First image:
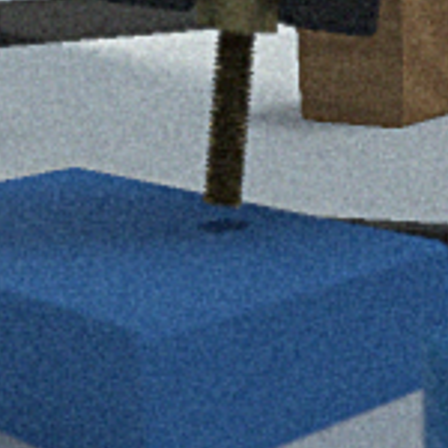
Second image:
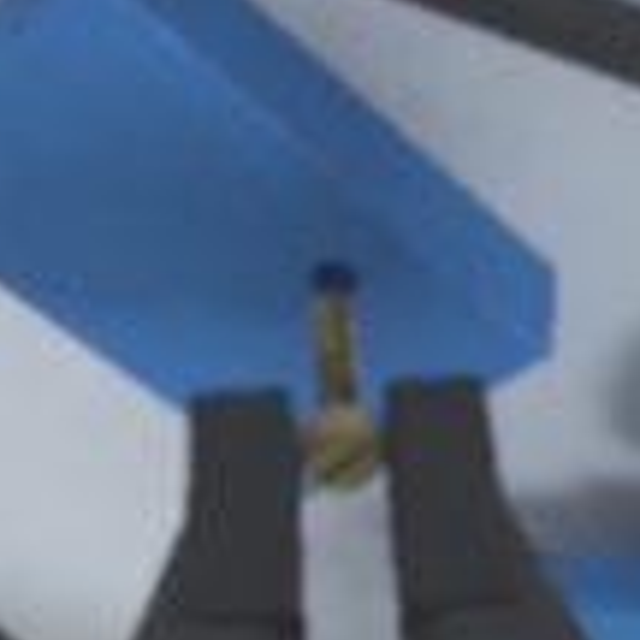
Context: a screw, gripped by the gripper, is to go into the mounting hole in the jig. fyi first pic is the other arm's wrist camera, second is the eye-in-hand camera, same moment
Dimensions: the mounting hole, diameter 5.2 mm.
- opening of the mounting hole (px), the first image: (223, 225)
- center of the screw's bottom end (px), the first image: (221, 203)
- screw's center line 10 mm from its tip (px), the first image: (230, 99)
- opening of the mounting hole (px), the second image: (333, 280)
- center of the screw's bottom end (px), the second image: (331, 308)
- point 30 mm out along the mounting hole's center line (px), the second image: (292, 521)
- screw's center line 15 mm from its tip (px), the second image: (339, 421)
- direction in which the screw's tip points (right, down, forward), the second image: [-0.06, -0.70, 0.71]
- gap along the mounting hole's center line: 2.6 mm
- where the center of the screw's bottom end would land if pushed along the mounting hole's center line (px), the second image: (335, 290)
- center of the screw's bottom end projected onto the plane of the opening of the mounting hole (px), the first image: (223, 228)
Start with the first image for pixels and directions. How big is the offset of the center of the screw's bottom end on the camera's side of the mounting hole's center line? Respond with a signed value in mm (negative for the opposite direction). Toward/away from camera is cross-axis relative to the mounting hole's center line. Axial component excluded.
1.3
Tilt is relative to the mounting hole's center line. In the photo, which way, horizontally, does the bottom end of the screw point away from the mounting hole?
Left
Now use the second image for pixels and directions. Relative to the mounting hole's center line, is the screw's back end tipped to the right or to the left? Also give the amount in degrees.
9 degrees right
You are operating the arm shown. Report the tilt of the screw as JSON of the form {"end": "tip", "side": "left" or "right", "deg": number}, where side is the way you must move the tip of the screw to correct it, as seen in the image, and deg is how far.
{"end": "tip", "side": "right", "deg": 9}
